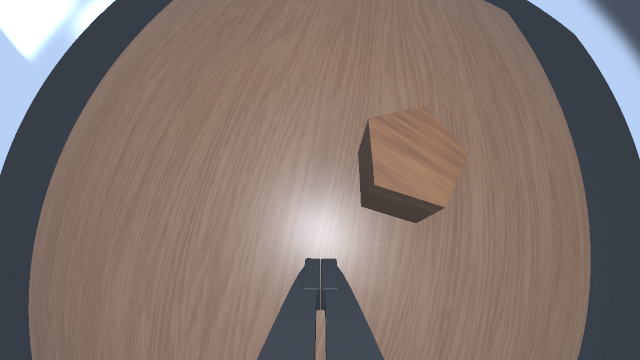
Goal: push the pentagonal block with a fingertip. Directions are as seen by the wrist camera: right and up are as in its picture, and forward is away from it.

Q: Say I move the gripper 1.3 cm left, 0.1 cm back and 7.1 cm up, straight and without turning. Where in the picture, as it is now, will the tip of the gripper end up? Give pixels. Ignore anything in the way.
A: [296, 142]

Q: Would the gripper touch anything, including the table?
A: No.
